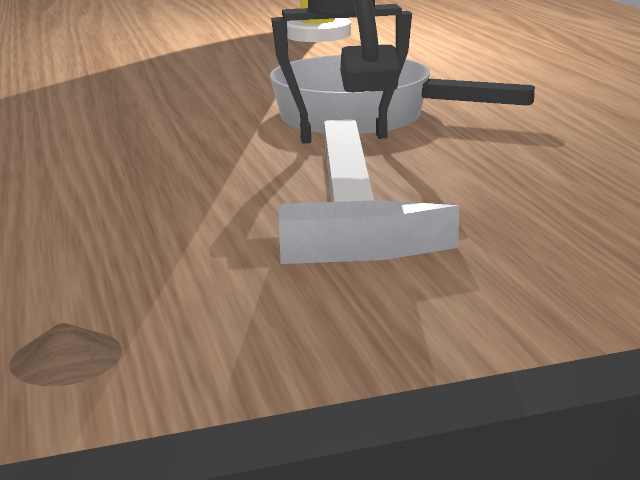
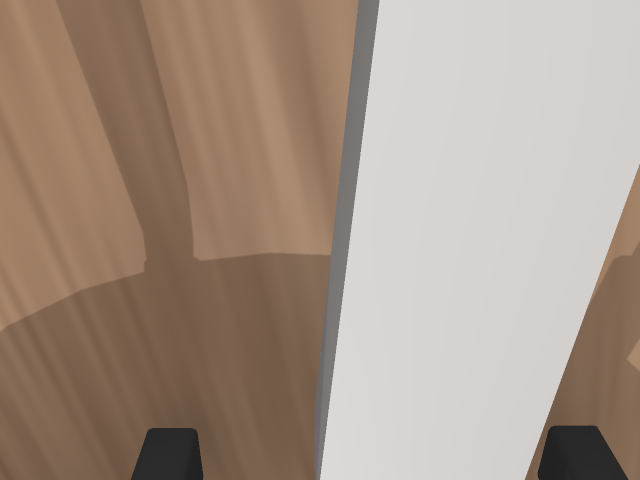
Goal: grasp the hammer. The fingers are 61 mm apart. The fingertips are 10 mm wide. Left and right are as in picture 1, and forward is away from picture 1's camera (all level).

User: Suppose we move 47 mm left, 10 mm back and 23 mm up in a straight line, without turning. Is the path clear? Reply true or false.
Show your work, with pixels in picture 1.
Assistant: Path of the gripper's tip: [344, 139] to [290, 118]
Height above the table: 6 mm to 29 mm
After 24 mm, a finger hits the hammer at [355, 128].
Answer: false
